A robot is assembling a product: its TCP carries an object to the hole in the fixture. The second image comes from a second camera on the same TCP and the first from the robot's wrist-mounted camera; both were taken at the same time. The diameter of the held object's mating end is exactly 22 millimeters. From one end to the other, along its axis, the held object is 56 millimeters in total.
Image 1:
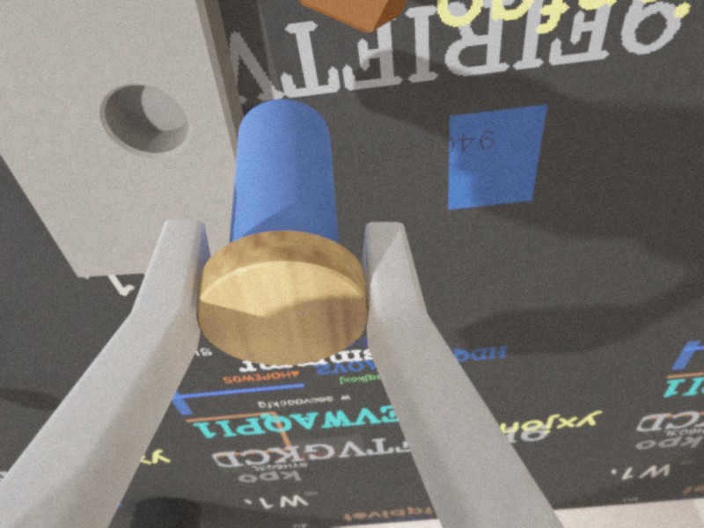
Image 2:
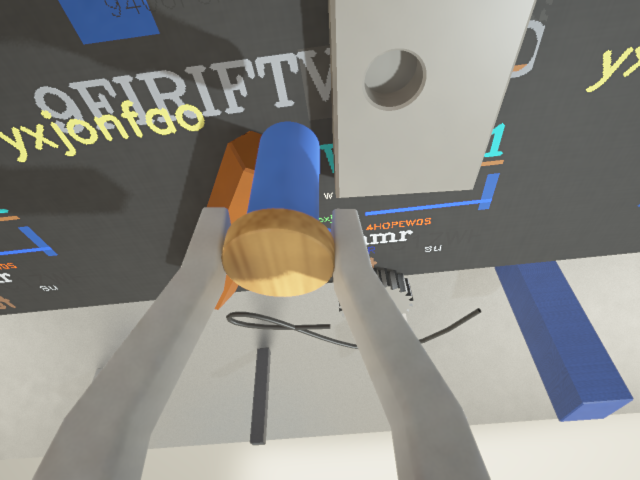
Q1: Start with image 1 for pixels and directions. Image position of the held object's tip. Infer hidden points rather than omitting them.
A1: (284, 134)
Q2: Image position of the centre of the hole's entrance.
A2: (146, 123)
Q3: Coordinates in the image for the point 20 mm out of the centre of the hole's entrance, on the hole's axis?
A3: (131, 168)
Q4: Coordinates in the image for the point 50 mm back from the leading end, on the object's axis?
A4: (284, 293)
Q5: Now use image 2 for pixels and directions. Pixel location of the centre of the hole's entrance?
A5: (394, 81)
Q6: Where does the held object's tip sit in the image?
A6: (290, 144)
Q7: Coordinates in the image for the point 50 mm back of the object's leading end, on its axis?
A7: (280, 249)
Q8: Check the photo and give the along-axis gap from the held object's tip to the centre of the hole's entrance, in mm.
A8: 23.1 mm
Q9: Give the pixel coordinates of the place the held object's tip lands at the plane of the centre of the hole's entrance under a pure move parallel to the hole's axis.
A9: (291, 111)
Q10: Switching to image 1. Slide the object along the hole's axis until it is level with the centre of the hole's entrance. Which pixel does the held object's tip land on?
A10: (287, 82)
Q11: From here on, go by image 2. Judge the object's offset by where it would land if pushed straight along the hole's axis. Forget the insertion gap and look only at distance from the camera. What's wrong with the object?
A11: Too far from the camera.
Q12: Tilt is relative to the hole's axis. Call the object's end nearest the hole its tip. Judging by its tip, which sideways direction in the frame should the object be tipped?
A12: Left
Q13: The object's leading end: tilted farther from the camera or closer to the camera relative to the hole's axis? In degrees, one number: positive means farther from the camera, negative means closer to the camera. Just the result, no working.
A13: 0
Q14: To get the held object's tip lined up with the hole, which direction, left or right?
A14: right
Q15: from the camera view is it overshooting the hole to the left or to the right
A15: to the left
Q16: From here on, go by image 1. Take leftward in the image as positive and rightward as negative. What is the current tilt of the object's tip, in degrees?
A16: 2°
